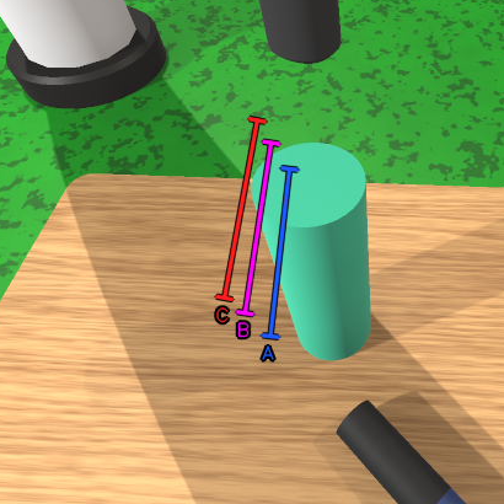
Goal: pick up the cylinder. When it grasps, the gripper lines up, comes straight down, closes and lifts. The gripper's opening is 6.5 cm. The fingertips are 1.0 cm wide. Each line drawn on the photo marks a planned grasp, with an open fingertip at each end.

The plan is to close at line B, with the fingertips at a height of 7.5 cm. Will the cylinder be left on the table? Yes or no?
Yes
